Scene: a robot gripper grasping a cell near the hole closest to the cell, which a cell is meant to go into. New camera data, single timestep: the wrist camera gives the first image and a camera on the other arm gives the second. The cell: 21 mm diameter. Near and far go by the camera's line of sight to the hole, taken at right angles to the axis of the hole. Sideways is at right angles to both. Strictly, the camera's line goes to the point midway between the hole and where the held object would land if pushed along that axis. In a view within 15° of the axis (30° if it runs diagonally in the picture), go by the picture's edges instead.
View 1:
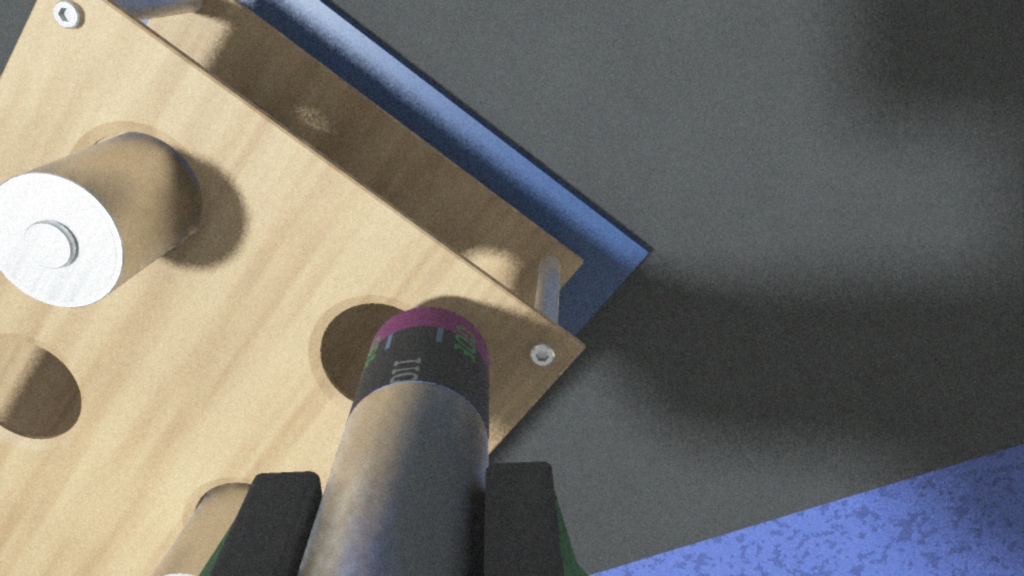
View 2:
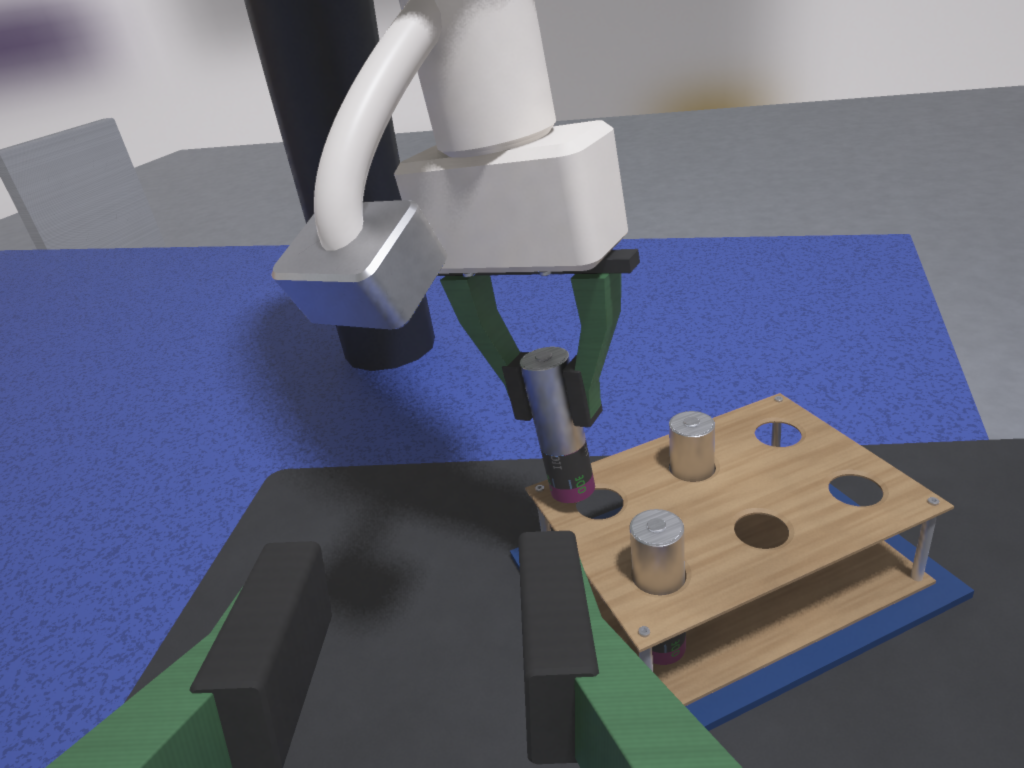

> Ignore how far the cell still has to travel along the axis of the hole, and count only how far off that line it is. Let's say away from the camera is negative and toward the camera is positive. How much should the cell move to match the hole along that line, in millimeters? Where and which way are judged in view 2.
+2 mm
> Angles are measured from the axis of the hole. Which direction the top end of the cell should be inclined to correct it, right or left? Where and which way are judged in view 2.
It should be inclined to the right.
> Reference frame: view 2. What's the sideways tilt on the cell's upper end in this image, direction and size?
Left, 4.7°
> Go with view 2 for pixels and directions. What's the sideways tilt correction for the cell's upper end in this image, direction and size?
Right, 4.7°
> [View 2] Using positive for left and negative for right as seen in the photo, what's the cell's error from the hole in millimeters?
+12 mm
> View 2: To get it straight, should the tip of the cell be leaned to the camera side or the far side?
Lean it 2.4° to the far side.
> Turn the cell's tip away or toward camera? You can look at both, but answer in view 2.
away
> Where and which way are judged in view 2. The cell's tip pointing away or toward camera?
toward
